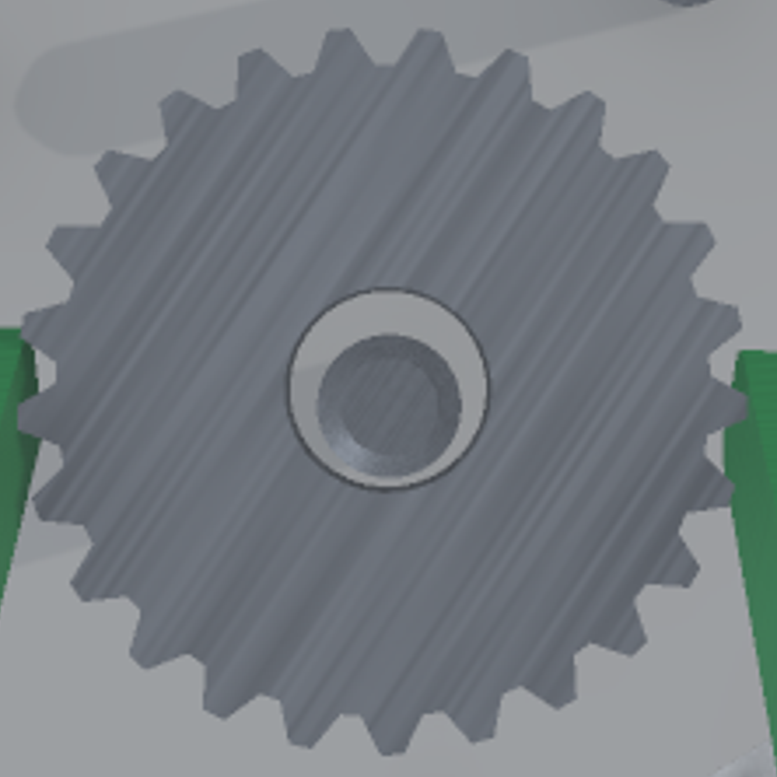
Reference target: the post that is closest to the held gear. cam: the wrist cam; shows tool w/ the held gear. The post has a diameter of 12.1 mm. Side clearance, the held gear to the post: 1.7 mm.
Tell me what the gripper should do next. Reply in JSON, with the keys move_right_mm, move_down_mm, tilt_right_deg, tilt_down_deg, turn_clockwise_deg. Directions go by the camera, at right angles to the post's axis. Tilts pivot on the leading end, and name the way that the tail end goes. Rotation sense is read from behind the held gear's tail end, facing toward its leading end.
{"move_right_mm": 0.1, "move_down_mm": 1.5, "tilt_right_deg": 0, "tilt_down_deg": 0, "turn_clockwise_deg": 0}
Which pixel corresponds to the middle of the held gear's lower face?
[388, 388]
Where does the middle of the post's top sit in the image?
[389, 406]
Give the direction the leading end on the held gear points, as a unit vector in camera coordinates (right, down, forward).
[-0.10, 0.02, 1.00]
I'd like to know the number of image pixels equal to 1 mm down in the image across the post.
12.1
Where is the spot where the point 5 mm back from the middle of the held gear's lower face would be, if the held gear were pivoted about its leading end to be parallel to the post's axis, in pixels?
[388, 389]
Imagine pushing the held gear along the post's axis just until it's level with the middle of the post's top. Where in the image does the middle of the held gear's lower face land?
[388, 388]
